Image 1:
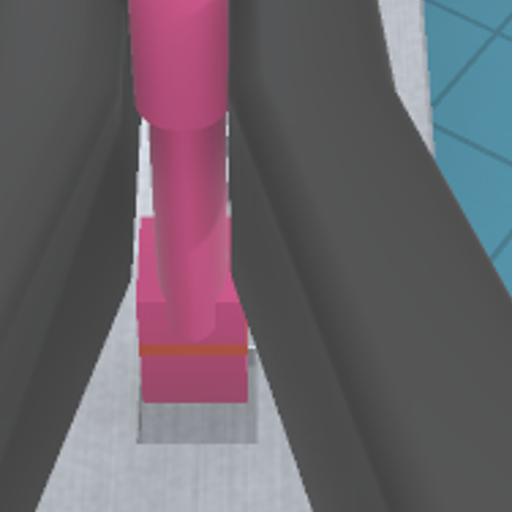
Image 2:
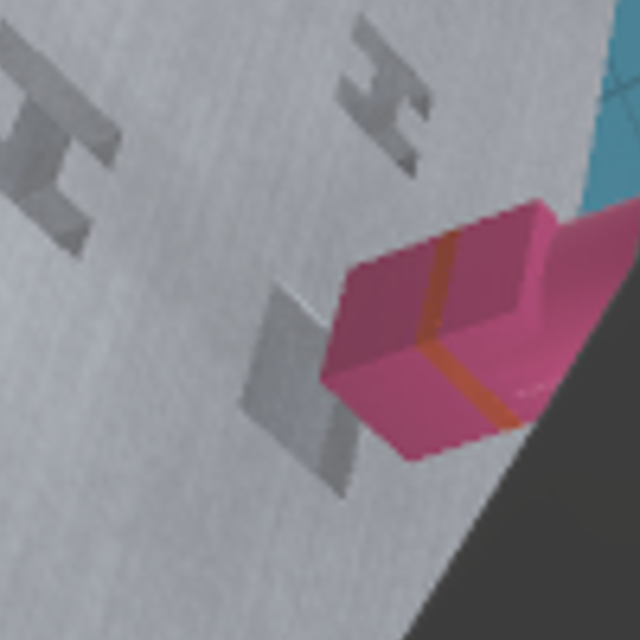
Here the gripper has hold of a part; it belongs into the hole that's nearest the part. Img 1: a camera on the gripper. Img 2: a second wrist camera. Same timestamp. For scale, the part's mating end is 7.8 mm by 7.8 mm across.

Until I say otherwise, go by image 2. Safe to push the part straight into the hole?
Yes. It's lined up and straight, so push it straight in.
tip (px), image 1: (196, 361)
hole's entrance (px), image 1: (197, 394)
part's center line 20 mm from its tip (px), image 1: (189, 191)
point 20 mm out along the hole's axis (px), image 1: (191, 230)
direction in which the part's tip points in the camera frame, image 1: [0.00, 0.70, 0.71]
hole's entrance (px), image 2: (310, 389)
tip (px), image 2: (374, 367)
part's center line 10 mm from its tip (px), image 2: (530, 312)
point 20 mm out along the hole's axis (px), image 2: (623, 280)
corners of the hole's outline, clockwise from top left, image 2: (276, 279), (375, 373), (345, 500), (240, 406)
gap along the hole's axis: 4.2 mm
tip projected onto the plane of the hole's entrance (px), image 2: (310, 389)
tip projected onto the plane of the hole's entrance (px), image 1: (197, 394)
